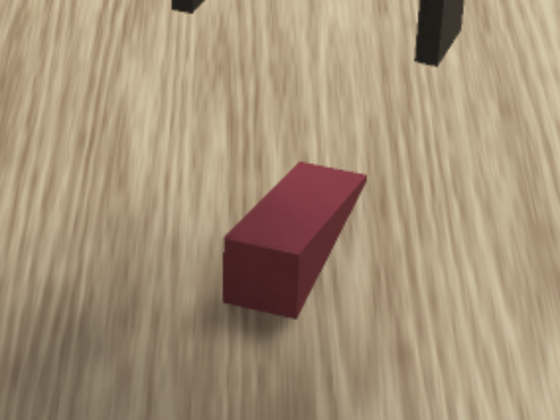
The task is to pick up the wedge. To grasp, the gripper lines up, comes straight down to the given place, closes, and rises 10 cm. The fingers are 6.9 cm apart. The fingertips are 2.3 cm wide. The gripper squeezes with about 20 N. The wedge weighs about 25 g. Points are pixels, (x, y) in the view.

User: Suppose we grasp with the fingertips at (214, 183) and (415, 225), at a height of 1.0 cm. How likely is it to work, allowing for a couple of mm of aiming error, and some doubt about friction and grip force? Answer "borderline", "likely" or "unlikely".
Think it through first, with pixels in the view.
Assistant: Way in: clear.
The fingers overlap it by 0.5 cm from their tips.
Width at the pads: 2.3 cm
Once gripped, the pads press on it head-on.
Weight: about 25 g
Center of mass: (289, 236), 1.5 cm horizontally from the middle of where it's gripped
The pads can hold that.
Answer: likely
